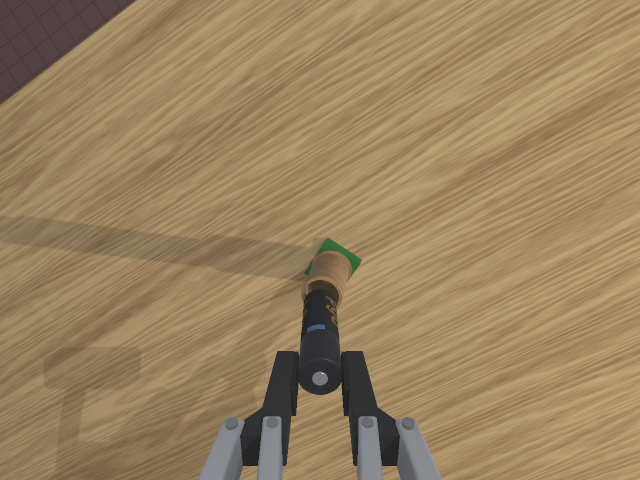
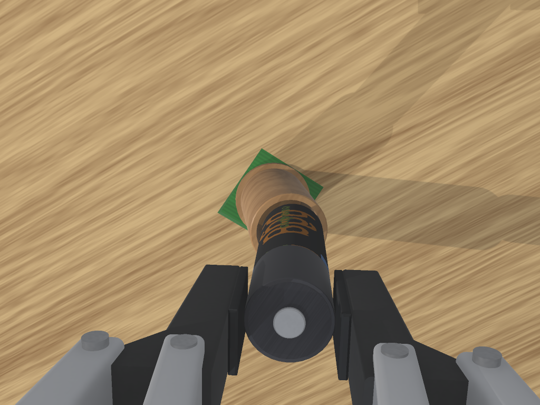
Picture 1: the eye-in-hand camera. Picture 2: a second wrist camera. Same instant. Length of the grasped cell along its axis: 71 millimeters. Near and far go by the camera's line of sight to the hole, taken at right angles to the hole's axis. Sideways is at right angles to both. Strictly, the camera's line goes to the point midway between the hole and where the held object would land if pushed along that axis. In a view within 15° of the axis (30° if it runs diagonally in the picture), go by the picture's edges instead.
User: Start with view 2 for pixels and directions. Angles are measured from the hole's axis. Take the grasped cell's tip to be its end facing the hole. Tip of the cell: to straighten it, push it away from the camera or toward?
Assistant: Toward
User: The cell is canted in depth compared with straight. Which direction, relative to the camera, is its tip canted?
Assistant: Away from the camera
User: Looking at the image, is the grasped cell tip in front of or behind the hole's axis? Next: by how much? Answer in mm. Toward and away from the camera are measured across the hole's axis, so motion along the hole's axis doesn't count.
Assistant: in front, 2 mm
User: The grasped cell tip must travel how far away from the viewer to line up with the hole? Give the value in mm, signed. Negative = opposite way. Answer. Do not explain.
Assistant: 2
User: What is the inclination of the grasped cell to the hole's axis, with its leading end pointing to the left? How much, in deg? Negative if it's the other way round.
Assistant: -8
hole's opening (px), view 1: (321, 296)
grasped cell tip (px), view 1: (320, 303)
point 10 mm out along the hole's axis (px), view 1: (319, 303)
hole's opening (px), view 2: (289, 231)
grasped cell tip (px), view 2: (292, 233)
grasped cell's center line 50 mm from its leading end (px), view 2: (290, 288)
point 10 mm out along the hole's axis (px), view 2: (293, 240)
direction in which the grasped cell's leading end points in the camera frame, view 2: [0.05, -0.24, 0.97]
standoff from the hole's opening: 7 mm
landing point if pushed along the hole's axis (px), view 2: (289, 227)
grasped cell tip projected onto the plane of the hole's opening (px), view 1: (321, 298)
